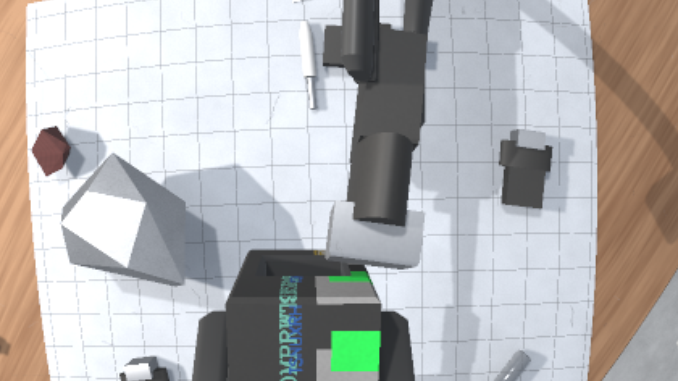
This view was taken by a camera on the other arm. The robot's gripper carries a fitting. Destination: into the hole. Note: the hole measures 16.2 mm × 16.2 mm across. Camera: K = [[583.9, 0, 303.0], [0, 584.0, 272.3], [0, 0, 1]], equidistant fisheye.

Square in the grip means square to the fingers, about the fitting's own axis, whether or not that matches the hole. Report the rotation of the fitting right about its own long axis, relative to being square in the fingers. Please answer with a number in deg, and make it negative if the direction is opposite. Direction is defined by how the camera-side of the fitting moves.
27.8
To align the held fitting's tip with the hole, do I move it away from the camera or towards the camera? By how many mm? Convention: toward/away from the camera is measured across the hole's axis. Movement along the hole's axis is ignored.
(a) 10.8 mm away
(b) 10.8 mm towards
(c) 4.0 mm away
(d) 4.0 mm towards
a
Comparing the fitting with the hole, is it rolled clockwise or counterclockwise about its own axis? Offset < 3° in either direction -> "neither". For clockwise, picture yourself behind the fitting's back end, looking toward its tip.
neither
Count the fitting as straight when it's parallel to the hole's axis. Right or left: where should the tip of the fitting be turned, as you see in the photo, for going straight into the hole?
right
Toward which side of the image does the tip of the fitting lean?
Left
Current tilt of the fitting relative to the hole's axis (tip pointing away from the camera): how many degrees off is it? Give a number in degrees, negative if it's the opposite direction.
-16.4
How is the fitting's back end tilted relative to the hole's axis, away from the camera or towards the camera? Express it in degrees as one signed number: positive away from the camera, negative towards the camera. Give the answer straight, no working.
16.4
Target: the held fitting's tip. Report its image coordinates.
[368, 263]
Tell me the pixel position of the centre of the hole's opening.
[303, 264]
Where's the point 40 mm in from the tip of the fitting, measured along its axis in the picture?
[390, 58]
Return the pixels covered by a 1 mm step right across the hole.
5.0
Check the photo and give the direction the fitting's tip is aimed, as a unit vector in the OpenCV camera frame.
[-0.12, 0.99, -0.03]
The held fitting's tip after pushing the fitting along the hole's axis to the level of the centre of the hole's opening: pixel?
[368, 279]
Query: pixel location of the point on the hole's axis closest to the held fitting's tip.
[303, 250]
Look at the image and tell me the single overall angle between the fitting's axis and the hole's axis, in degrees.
17.6°
